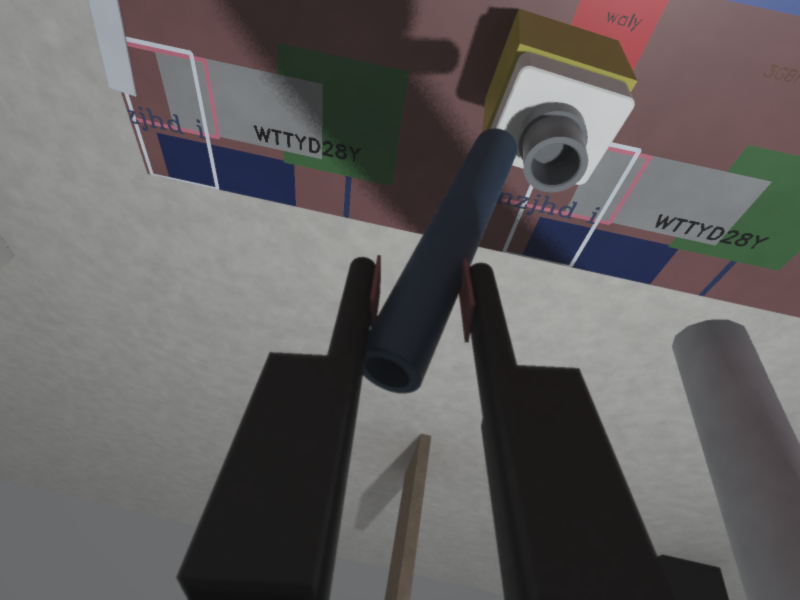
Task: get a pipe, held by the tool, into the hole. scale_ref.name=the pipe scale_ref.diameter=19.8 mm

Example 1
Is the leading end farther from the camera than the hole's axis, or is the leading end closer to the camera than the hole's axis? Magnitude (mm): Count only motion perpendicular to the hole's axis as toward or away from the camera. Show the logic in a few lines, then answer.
Leading end at [495, 149], hole at [555, 165]
Gap along the axis ≈ 3.7 mm
Pushed straight in, it lands at [495, 145]
Its miss has a component of 28.0 px closer to the camera
Scale that way ≈ 1.94 px/mm
Offset = 28.0 / 1.94 = 14.4 mm
Final answer: Closer, 14.4 mm
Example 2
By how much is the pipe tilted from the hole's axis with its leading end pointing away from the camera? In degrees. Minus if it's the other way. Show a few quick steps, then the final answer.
Leading end at [495, 149]
50 mm back along its center line: [466, 209]
If it were straight, that would be at [492, 213]
The difference has a component of 5.2 px closer to the camera
At about 2.14 px/mm, that's 5.2 / 2.14 = 2.4 mm
Its rear end leans asin(2.4 / 50) = 3° that way, so its leading end points farther from the camera
Final answer: 3
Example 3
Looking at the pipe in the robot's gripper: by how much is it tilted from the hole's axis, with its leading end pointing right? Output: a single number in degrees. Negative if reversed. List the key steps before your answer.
Leading end at [495, 149]
50 mm back along its center line: [466, 209]
If it were straight, that would be at [492, 213]
The difference has a component of 25.6 px left
At about 2.61 px/mm, that's 25.6 / 2.61 = 9.8 mm
Its rear end leans asin(9.8 / 50) = 11° that way, so its leading end points right
Final answer: 11
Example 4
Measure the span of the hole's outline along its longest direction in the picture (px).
50 px
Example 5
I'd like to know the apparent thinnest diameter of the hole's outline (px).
40 px
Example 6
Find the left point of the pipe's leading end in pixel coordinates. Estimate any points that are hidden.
[474, 150]
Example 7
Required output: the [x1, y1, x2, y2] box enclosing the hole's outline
[531, 144, 579, 185]
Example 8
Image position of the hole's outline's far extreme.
[555, 185]
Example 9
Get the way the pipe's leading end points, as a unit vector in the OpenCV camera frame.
[0.36, -0.68, 0.63]
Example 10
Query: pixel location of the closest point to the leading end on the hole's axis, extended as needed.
[555, 170]
